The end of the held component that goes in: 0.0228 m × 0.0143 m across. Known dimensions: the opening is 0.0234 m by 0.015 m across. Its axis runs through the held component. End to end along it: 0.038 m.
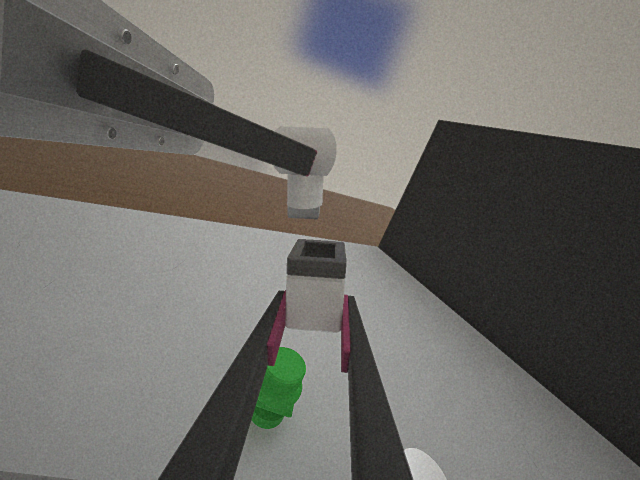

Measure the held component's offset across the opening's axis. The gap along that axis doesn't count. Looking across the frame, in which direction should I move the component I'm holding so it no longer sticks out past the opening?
To the right.
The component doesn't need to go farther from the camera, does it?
No, it doesn't.
